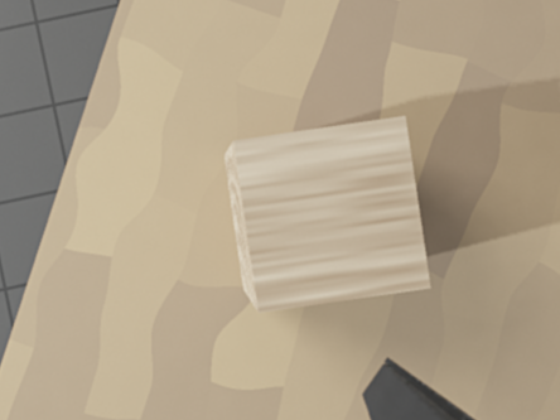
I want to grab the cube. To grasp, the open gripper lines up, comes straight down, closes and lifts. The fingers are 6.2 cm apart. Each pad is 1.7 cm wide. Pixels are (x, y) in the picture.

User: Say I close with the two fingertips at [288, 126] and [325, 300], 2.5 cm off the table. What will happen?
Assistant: It's held firmly, and lifts cleanly.
